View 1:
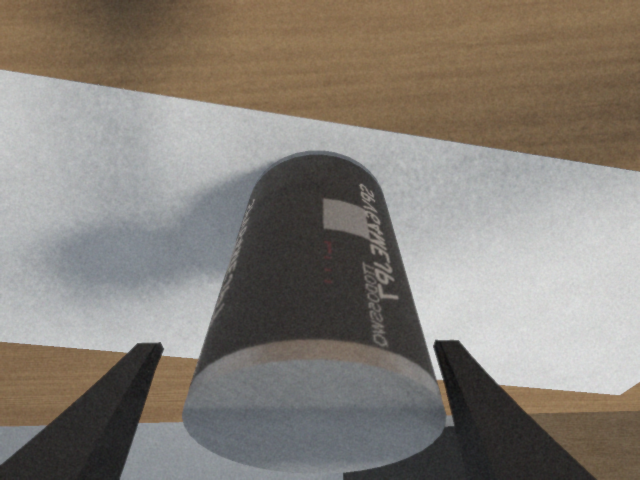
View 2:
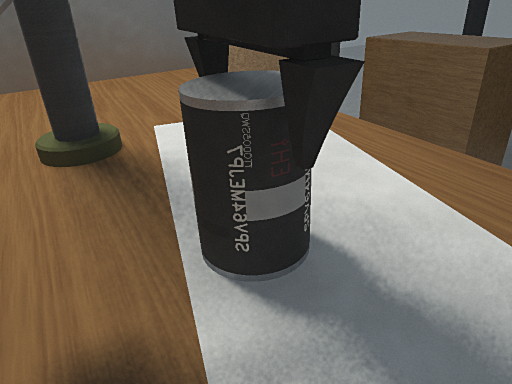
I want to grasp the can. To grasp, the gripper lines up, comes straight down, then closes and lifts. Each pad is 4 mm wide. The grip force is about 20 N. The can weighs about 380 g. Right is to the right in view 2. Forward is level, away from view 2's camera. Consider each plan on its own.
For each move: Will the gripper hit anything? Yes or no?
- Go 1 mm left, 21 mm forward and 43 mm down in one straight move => Yes
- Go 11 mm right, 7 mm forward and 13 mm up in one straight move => No
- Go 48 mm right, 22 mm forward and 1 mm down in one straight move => No
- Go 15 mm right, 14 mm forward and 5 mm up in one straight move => No
